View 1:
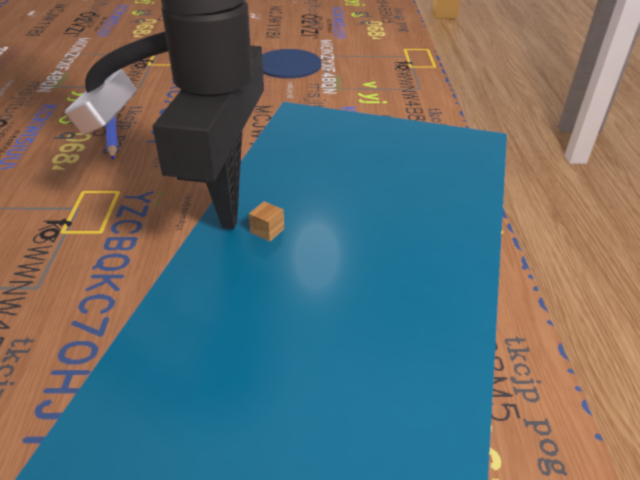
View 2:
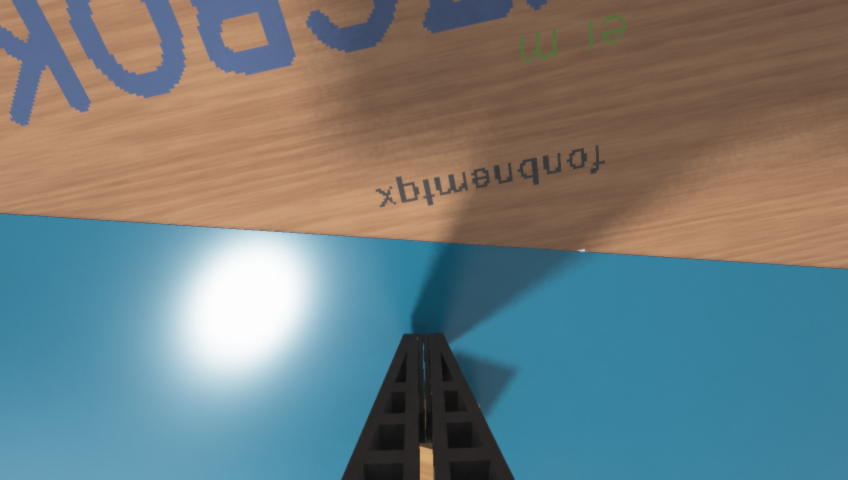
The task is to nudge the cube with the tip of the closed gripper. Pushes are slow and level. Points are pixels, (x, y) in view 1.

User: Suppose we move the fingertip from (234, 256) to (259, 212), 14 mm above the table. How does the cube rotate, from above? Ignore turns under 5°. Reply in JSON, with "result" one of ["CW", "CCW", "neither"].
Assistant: {"result": "CW"}
